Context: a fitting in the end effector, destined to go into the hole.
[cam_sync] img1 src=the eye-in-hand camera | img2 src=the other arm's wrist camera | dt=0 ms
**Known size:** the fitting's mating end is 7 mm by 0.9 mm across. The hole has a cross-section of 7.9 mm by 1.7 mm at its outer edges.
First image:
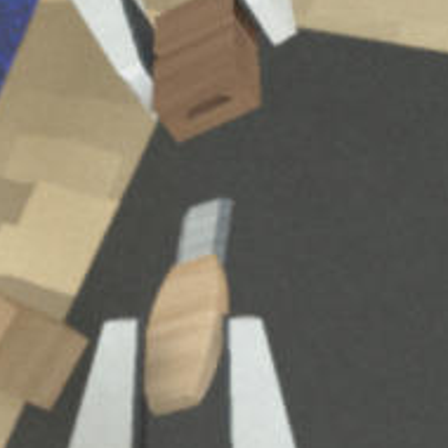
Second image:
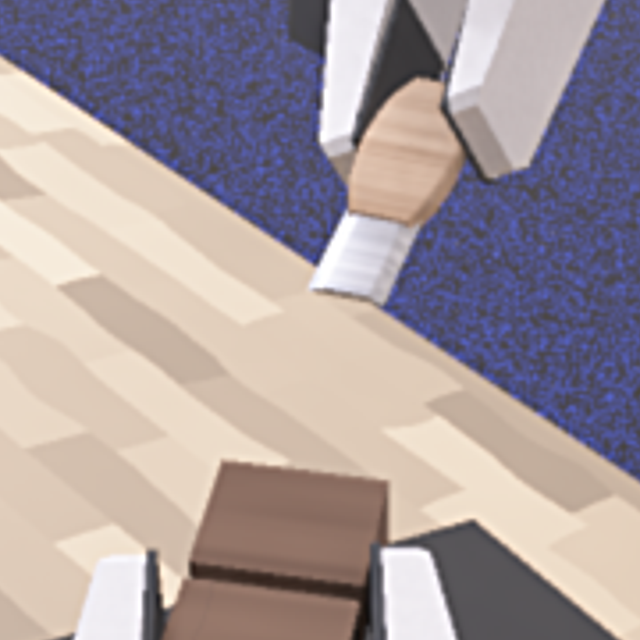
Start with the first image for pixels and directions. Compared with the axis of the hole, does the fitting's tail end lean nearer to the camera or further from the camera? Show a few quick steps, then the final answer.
If it were straight, the fitting would be seen about 42° from end-on
It's seen about 45° from end-on
Its tail end leans 45 - 42 = 3° further from the camera, so its tip points nearer to the camera
Answer: Further
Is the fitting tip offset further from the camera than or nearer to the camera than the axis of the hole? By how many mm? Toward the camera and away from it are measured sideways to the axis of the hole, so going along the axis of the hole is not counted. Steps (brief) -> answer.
The first image: tip at (206,205), hole at (206,106)
The second image: tip at (344,294), hole at (306,501)
Let g be the gap along the axis, d the offset away from the first image's camera, and s the offset to the right in the first image
s ≈ 0.0 mm
In the first image it looks 12.3 mm out along the axis: 0.61 g + 0.79 d = 12.3
In the second image it looks 18.3 mm out along the axis: 0.74 g - 0.5 d - 0.45 s = 18.3
Solving: g = 23.2 mm, d = -2.3 mm
Answer: Nearer, 2.3 mm
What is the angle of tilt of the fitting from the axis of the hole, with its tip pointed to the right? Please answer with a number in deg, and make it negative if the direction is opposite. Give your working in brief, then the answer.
Tip at (206,205)
30 mm back along its center line: (174,396)
If it were straight, that would be at (208,391)
The difference has a component of 33.3 px to the left
At about 9.16 px/mm, that's 33.3 / 9.16 = 3.6 mm
Its tail end leans asin(3.6 / 30) = 7° that way, so its tip points to the right
Answer: +7
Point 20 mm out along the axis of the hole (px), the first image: (206,203)
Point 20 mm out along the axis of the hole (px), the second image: (351,339)
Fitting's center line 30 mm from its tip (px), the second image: (439,98)
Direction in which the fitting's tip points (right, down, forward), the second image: [-0.32, 0.71, -0.63]
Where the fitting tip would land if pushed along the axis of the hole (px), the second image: (290,480)
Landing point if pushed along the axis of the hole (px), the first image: (205,92)
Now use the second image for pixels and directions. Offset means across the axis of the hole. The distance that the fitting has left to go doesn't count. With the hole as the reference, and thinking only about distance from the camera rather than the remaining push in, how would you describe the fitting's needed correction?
Further from the camera
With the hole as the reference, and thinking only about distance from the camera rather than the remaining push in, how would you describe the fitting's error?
Closer to the camera than the target
